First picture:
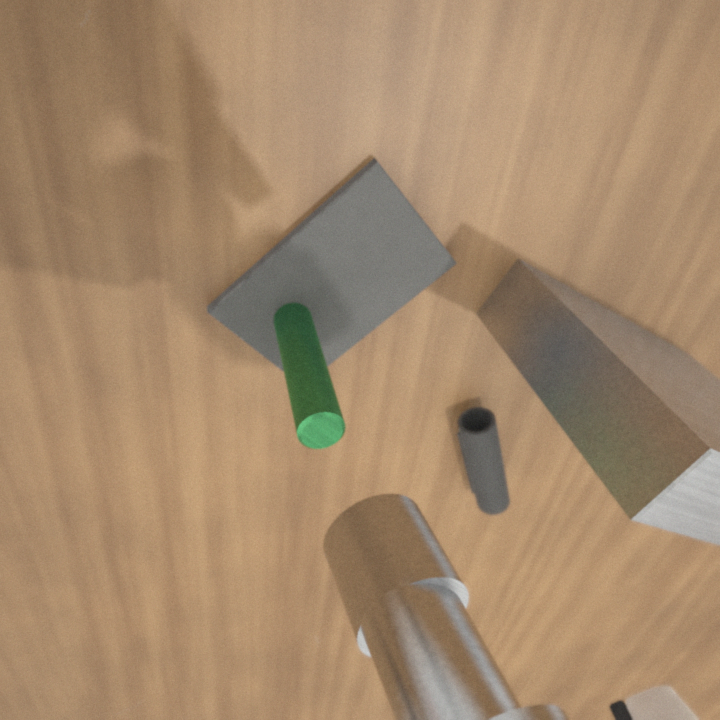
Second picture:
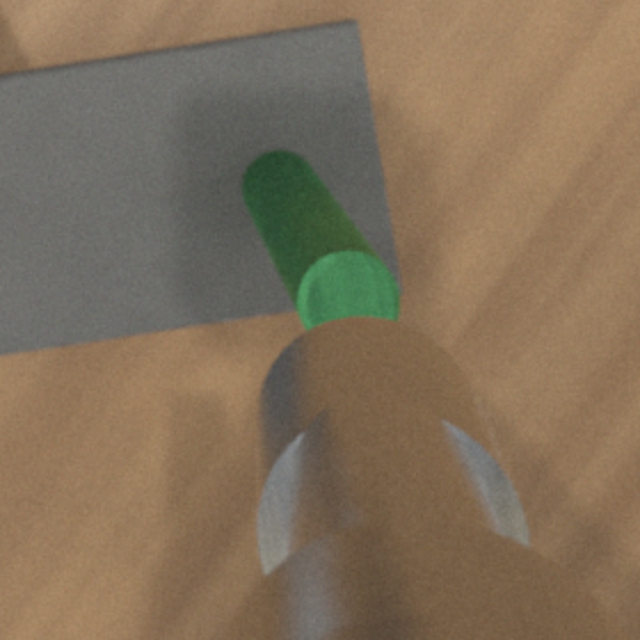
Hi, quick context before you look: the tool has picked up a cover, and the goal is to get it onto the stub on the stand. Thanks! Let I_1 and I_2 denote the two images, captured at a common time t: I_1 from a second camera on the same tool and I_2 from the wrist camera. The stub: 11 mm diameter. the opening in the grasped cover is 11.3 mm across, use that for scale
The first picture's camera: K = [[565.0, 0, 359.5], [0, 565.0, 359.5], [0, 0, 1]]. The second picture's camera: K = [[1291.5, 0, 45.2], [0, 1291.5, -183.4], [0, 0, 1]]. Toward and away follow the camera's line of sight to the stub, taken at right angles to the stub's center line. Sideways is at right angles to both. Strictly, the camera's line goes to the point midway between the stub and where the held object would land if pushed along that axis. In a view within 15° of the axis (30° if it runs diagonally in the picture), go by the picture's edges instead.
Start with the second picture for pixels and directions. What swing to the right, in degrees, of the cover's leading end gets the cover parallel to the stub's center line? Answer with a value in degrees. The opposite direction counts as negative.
-6.8

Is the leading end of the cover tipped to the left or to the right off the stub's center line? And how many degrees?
Right, 6.8 degrees

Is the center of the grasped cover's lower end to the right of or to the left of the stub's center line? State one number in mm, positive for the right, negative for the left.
-4.1

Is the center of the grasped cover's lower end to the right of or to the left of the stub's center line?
Left

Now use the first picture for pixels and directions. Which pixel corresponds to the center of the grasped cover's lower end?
[372, 531]

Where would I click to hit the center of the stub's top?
[322, 433]

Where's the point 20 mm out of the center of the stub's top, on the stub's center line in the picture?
[340, 504]

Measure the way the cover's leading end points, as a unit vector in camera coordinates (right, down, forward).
[-0.34, -0.51, 0.79]

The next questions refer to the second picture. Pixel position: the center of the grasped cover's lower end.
[368, 427]

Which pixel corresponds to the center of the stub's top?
[350, 305]

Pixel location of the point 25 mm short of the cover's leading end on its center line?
[402, 597]

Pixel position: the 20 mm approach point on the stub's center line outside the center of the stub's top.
[397, 381]

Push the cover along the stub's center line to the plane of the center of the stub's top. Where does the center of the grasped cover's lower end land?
[306, 305]

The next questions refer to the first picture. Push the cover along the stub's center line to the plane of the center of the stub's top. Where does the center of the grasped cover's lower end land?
[339, 422]

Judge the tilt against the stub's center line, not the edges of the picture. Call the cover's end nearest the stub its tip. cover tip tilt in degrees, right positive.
-7.1

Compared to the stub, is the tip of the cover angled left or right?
Left.
